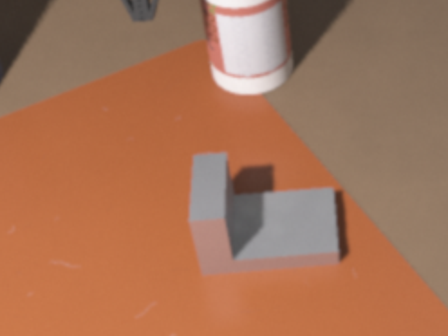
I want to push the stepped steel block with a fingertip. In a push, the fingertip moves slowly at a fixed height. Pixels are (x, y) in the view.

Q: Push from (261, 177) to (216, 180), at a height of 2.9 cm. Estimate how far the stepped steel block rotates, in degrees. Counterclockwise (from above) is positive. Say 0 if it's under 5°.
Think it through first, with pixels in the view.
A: In the view, it goes mostly left.
The center of mass is at (245, 220). Projected to the push's height, it's at (243, 207).
The push's line passes above the center of mass.
Pushing left, above the center of mass, turns it counterclockwise.
Answer: 20
